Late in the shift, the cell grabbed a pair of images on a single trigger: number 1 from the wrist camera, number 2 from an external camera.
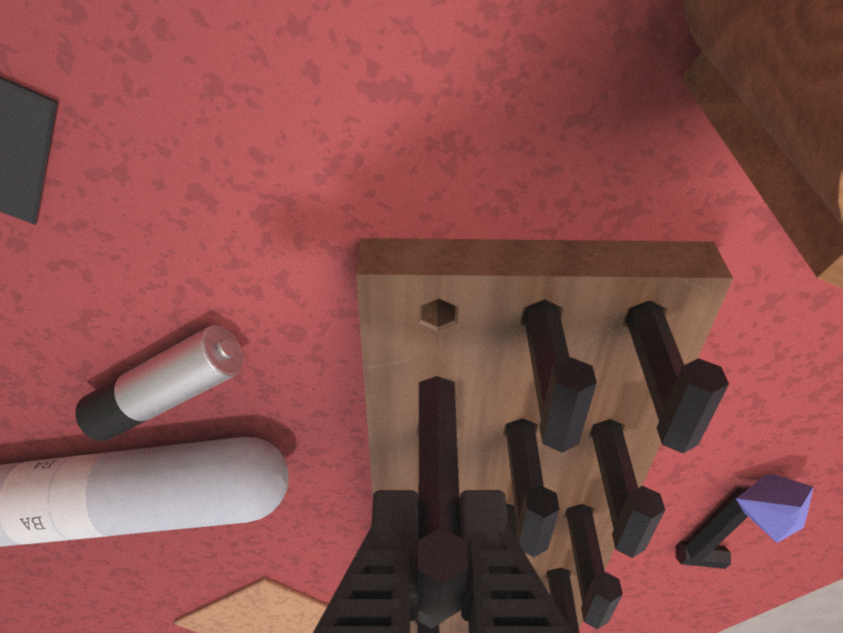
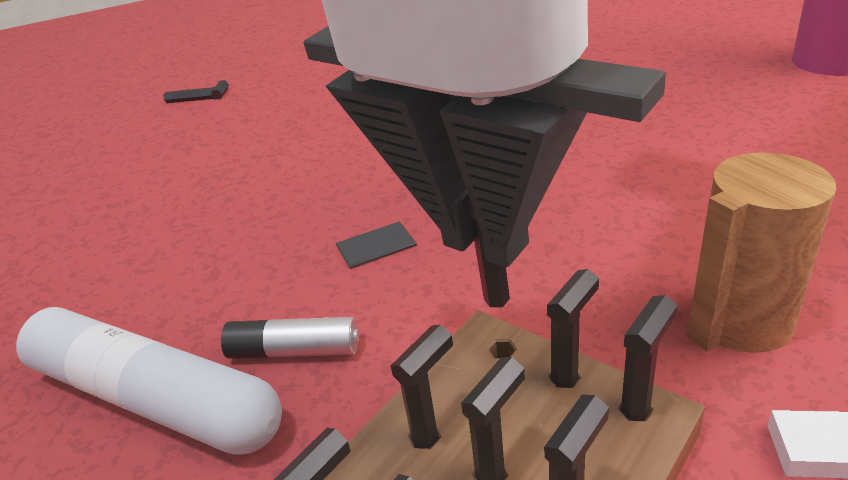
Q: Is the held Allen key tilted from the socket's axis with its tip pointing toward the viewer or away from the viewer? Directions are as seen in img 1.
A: Toward
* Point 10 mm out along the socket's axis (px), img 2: [500, 327]
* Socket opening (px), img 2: [501, 348]
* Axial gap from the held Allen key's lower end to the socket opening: 22 mm
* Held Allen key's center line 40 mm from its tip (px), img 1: [440, 584]
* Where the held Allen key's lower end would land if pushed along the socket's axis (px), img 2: [500, 347]
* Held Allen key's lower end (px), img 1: [436, 386]
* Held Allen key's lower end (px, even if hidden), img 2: [497, 300]
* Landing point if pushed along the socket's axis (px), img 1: [435, 314]
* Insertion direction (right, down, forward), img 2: [0.12, 0.81, 0.58]
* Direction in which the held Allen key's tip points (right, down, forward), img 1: [0.00, -0.75, 0.66]
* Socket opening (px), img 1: [438, 315]
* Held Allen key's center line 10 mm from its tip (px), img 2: [493, 278]
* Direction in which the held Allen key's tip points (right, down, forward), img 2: [0.17, 0.75, 0.63]
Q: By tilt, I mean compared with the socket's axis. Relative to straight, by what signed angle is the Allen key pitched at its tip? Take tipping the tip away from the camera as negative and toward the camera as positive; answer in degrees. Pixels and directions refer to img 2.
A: -4.4°
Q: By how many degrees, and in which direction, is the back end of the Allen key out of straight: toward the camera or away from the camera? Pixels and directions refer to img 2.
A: 4.4°, toward the camera
